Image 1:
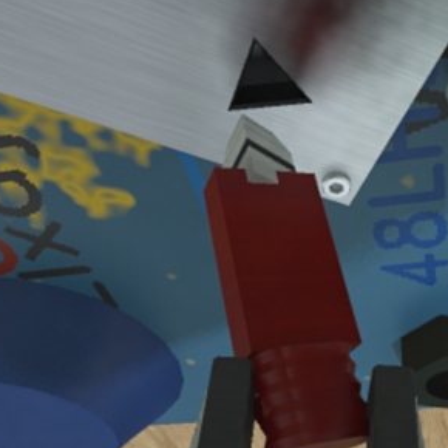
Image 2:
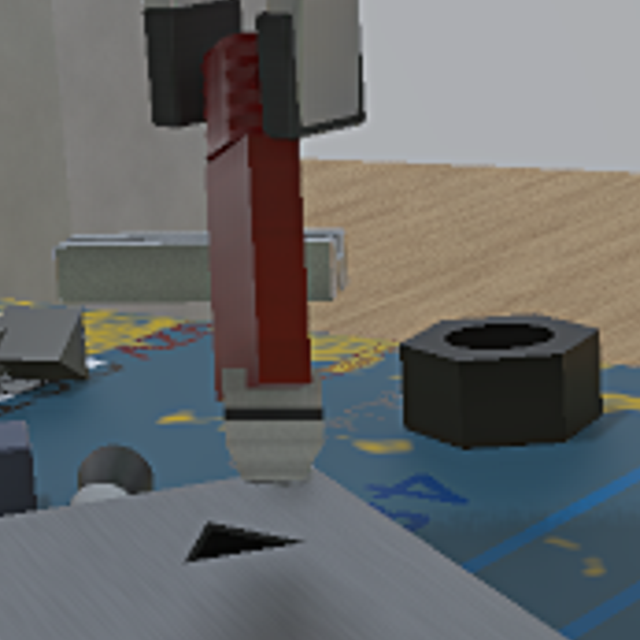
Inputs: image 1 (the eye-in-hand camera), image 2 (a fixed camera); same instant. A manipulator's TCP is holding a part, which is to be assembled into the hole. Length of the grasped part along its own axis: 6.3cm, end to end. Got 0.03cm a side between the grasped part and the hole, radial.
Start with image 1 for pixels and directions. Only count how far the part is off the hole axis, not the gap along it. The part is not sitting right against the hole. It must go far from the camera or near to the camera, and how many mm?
Near to the camera, by 5.2 mm.

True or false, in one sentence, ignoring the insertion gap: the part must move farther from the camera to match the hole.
False, it must not move farther from the camera.

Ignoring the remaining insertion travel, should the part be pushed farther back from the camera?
No.

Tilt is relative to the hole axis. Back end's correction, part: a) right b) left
b

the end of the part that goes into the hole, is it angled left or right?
left

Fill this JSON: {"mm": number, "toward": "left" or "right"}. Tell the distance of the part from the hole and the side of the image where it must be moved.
{"mm": 2.0, "toward": "right"}

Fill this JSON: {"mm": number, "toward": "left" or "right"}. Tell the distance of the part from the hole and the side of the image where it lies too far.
{"mm": 2.0, "toward": "left"}

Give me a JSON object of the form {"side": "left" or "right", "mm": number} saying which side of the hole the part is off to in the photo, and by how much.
{"side": "left", "mm": 2.0}

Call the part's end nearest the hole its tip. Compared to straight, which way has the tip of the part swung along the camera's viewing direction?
Toward the camera

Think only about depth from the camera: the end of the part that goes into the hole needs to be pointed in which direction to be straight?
Away from the camera
